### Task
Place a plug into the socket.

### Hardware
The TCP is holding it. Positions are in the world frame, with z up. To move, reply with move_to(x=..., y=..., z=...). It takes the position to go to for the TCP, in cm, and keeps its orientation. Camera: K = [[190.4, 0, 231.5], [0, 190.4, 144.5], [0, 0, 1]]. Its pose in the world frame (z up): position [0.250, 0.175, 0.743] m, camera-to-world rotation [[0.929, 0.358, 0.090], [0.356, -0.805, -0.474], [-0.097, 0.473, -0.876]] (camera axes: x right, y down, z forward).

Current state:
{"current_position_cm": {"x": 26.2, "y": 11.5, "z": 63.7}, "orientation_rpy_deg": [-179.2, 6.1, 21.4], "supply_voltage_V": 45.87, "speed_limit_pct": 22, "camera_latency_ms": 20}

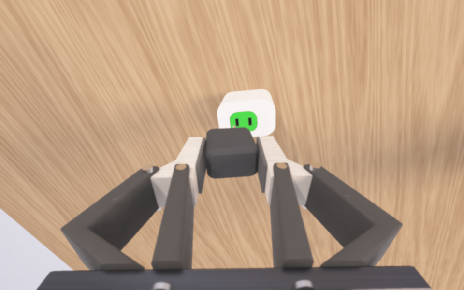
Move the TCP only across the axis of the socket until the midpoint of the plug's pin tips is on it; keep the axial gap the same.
move_to(x=27.6, y=11.2, z=63.7)
